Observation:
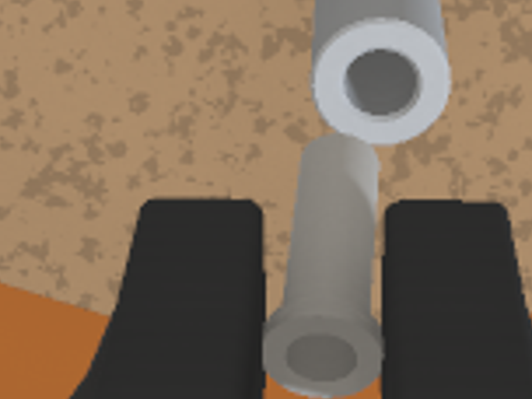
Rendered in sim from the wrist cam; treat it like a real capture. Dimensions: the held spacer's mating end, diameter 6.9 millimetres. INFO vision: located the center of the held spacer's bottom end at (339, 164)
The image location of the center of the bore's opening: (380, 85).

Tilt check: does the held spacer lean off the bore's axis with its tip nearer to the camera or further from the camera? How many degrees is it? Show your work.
Tip at (339, 164)
20 mm back along its center line: (323, 333)
If it were straight, that would be at (338, 292)
The difference has a component of 43.7 px further from the camera
At about 10.85 px/mm, that's 43.7 / 10.85 = 4.0 mm
Its rear end leans asin(4.0 / 20) = 12° that way, so its tip points nearer to the camera
So: 12° nearer
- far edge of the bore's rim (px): (380, 117)
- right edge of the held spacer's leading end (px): (379, 164)
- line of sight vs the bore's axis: 26°
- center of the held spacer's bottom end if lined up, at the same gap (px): (383, 164)
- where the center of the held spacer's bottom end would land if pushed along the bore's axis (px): (340, 84)
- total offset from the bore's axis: 3.8 mm
